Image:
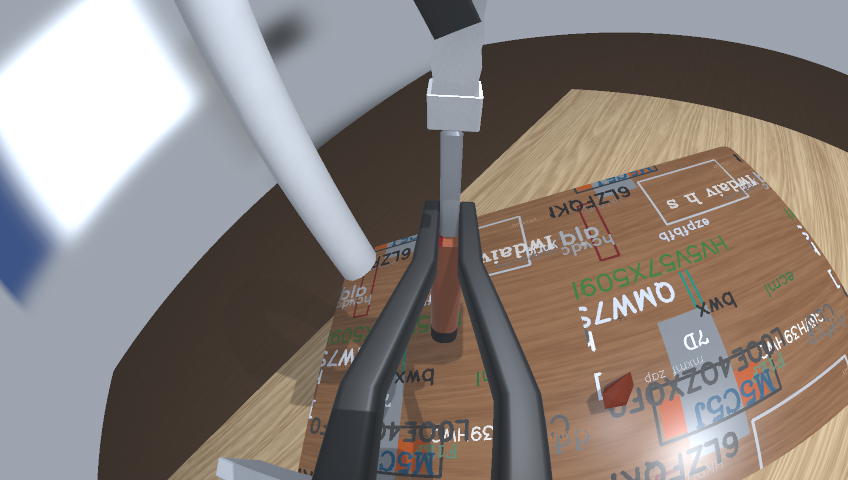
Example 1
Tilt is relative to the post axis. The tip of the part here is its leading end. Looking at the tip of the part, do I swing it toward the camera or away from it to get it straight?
Toward

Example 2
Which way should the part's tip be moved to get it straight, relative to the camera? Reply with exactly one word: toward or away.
toward
